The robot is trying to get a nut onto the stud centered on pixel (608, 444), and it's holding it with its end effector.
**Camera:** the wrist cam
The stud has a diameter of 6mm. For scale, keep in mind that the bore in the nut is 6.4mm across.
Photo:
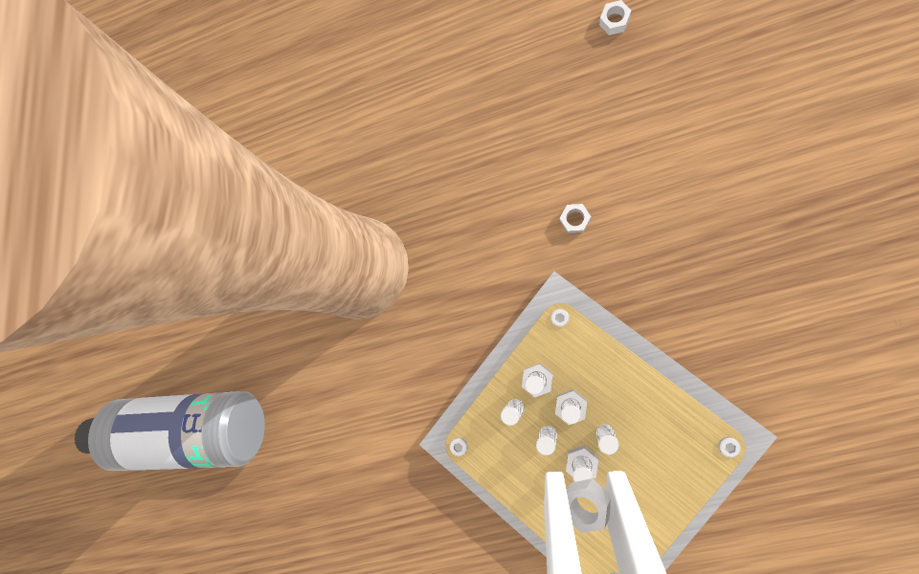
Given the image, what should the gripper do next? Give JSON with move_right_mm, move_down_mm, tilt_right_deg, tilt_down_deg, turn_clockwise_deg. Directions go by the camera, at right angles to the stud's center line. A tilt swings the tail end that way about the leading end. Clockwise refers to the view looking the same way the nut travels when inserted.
{"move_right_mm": 6.6, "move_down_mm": -4.6, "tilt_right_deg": 17, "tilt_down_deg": -12, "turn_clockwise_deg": 0}
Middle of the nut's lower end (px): (590, 499)
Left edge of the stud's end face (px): (598, 444)
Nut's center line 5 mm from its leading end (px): (584, 510)
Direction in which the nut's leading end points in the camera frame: [0.49, -0.15, 0.86]
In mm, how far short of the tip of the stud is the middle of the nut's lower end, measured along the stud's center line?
Hard to tell when looking along the axis: probably 30 to 48 mm. A side view would settle it.
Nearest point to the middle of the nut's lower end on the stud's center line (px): (619, 480)
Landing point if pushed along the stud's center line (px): (586, 459)
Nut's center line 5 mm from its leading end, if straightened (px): (591, 506)
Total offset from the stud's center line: 8.1 mm
